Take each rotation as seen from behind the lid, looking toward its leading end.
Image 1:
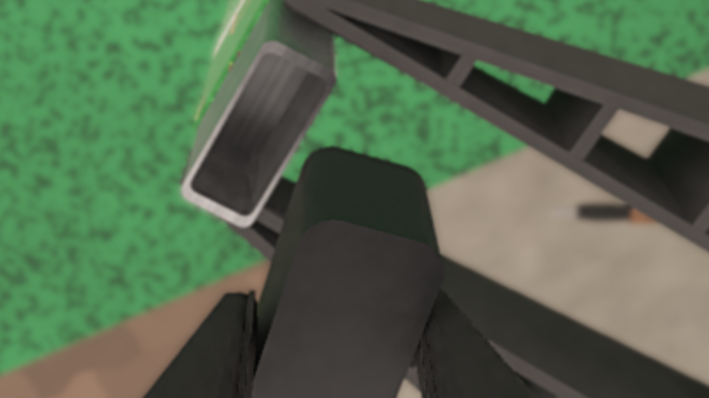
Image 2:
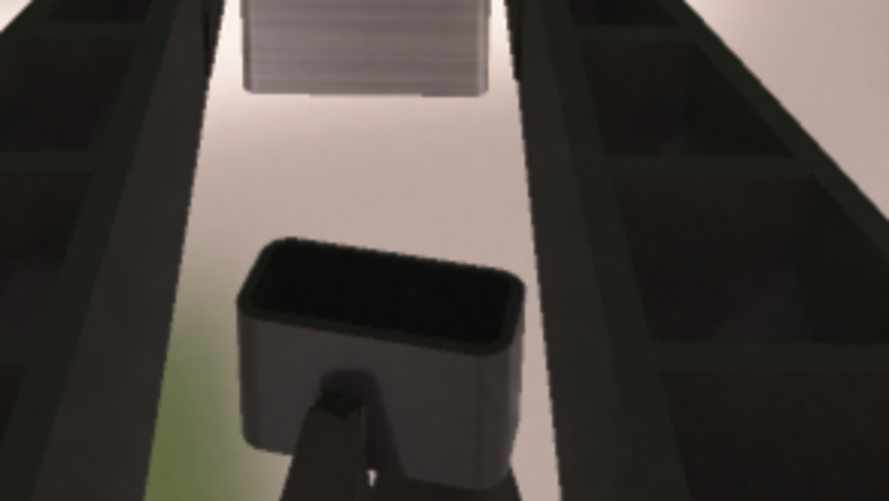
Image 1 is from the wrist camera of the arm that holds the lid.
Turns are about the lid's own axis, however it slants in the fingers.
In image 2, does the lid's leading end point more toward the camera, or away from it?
Toward
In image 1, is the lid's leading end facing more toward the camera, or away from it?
Away
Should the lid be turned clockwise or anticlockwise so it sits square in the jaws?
Anticlockwise
